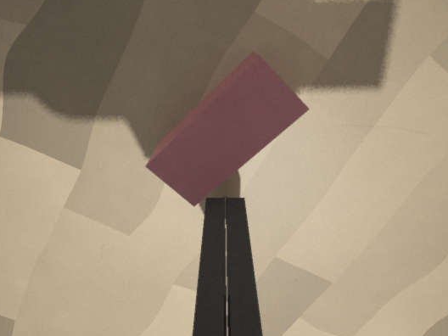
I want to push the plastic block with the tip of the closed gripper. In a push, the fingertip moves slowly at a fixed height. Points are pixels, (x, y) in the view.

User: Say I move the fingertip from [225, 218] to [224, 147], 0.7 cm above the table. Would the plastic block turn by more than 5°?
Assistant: Yes
